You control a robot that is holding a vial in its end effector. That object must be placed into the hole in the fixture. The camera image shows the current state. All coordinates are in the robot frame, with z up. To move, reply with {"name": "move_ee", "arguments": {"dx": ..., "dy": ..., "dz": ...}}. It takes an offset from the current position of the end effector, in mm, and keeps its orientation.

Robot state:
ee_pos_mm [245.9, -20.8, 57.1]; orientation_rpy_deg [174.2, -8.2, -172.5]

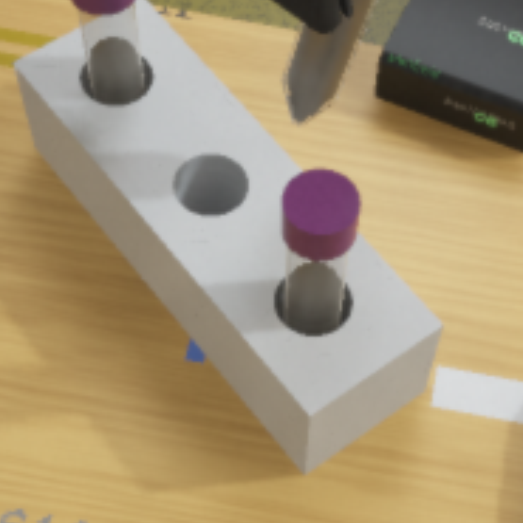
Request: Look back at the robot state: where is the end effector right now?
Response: [245.9, -20.8, 57.1]
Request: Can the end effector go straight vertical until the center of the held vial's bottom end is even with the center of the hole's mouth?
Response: {"name": "move_ee", "arguments": {"dx": 0.0, "dy": 0.0, "dz": -14.9}}
